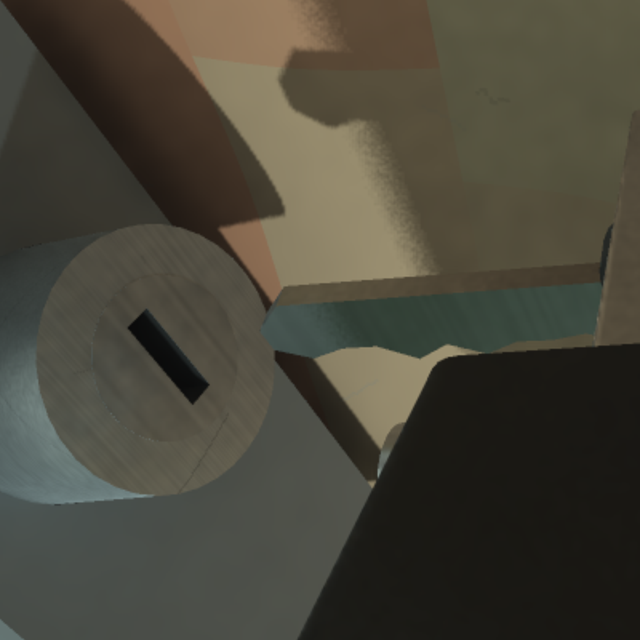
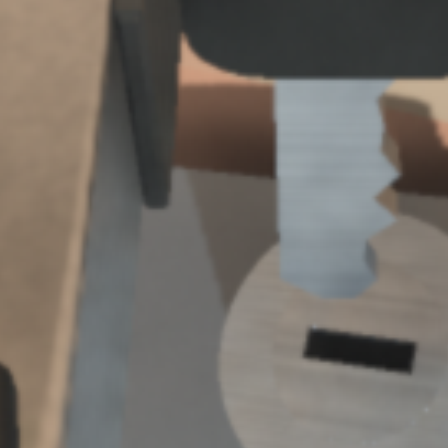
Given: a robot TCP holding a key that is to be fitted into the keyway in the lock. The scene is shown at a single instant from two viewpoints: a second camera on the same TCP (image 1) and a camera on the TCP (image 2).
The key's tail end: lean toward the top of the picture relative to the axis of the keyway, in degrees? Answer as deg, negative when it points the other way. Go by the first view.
-4
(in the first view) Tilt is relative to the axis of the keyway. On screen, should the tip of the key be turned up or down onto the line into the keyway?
down
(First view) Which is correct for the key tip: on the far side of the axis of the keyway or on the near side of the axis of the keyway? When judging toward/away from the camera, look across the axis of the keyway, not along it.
far side
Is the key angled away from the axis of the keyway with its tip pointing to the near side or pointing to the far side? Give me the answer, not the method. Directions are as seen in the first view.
near side
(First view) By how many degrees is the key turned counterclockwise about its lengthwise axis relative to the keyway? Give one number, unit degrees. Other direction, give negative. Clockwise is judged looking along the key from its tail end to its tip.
+12
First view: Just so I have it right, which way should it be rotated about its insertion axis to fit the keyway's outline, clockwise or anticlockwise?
Clockwise
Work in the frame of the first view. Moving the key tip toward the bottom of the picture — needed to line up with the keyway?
yes
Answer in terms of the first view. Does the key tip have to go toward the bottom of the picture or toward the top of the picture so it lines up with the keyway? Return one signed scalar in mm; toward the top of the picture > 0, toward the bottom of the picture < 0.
-1.1
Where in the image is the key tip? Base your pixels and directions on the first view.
(270, 330)
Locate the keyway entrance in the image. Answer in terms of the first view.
(169, 357)
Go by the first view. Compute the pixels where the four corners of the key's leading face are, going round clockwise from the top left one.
(267, 311), (281, 330), (274, 349), (259, 331)
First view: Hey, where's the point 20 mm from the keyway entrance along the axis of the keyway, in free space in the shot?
(348, 332)
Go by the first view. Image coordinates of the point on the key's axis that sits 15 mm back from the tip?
(435, 319)
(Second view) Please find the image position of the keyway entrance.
(359, 350)
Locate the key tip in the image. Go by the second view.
(338, 284)
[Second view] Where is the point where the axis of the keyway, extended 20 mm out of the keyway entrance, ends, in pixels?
(303, 264)
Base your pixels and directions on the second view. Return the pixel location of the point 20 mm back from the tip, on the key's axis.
(342, 149)
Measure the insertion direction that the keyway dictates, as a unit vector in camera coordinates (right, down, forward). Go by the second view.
[0.23, 0.56, 0.79]
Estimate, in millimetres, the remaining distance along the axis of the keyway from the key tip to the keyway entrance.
10.3 mm
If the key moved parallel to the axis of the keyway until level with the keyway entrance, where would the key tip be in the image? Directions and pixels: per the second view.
(364, 327)
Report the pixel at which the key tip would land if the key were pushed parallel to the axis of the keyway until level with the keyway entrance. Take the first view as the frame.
(183, 343)
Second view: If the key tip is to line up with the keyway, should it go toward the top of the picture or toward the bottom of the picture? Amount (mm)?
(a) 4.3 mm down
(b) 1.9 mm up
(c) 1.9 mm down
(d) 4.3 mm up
c
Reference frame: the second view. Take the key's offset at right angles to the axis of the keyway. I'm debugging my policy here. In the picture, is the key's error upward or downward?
Upward
